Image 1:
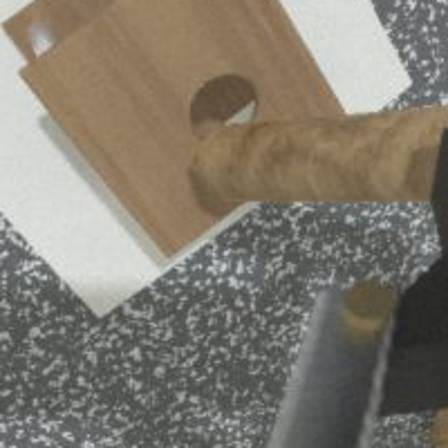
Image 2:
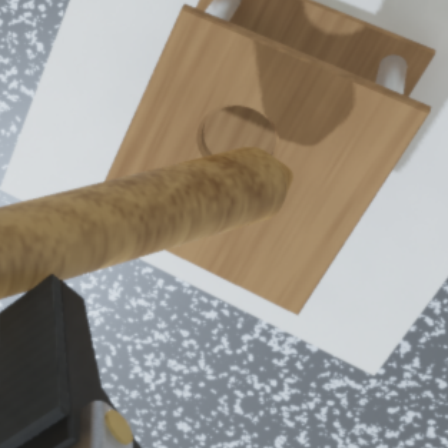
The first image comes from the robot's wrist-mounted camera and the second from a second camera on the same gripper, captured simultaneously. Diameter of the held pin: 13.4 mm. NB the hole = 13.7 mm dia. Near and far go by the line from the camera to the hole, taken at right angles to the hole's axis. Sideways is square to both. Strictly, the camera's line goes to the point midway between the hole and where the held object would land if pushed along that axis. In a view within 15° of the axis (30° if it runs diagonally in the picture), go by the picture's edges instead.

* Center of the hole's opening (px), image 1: (226, 111)
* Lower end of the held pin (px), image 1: (199, 163)
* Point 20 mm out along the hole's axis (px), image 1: (268, 154)
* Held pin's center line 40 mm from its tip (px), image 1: (381, 157)
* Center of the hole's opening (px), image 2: (237, 140)
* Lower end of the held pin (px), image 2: (284, 175)
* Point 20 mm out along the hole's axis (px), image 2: (216, 186)
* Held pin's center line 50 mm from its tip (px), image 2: (70, 233)
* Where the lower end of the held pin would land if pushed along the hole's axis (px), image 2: (289, 158)
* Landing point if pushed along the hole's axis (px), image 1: (186, 146)

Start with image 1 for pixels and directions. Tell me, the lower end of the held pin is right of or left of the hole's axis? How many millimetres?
Left, 9.9 mm

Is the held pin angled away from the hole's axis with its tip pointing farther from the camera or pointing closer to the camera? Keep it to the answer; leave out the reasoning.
Farther

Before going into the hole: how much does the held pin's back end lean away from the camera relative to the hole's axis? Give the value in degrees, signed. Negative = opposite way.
-2

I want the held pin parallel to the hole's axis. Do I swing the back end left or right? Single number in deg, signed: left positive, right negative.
32

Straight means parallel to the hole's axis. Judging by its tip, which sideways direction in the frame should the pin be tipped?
Right
